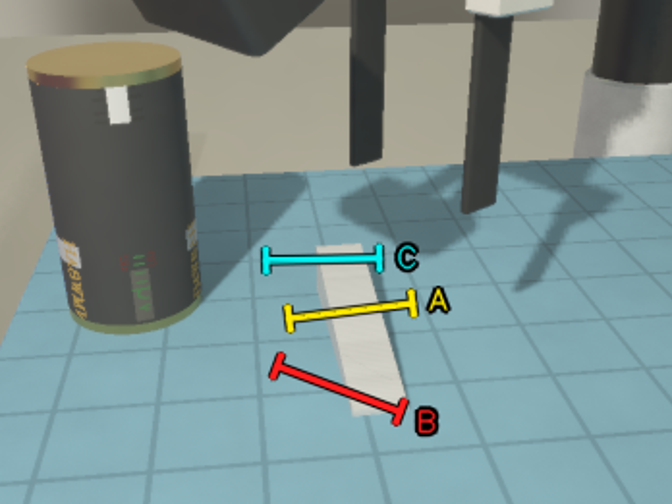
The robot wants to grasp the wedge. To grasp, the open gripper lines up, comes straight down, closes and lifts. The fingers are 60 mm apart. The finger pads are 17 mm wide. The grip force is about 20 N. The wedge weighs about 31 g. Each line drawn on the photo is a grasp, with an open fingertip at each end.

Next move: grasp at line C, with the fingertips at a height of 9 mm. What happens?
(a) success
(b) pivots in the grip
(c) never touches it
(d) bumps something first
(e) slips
c
